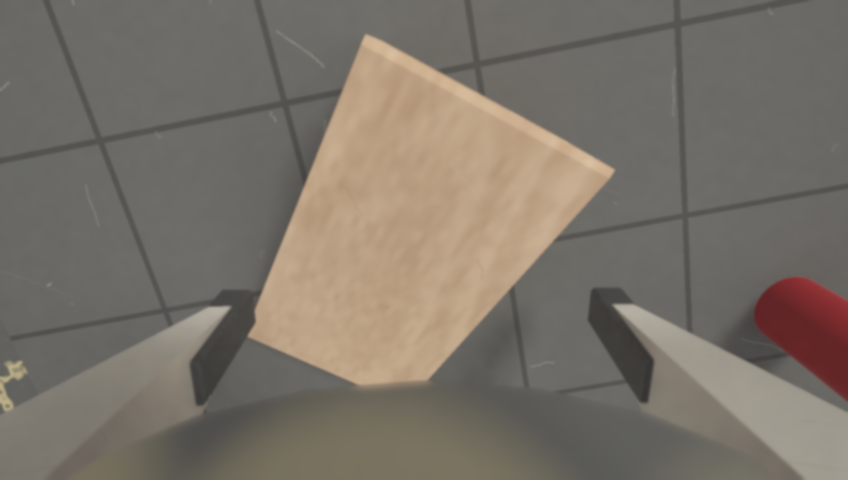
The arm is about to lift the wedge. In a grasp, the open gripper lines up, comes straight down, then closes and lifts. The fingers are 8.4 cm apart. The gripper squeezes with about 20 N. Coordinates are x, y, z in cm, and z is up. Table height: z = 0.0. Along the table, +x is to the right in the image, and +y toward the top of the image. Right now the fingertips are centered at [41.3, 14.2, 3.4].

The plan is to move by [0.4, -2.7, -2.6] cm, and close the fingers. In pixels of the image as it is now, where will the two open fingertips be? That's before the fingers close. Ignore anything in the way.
[298, 347] and [567, 345]

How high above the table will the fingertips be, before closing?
0.8 cm

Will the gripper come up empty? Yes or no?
Yes

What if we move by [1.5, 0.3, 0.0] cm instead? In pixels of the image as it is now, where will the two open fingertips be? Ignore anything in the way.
[312, 296] and [648, 294]

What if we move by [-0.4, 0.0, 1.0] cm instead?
[224, 324] and [581, 322]
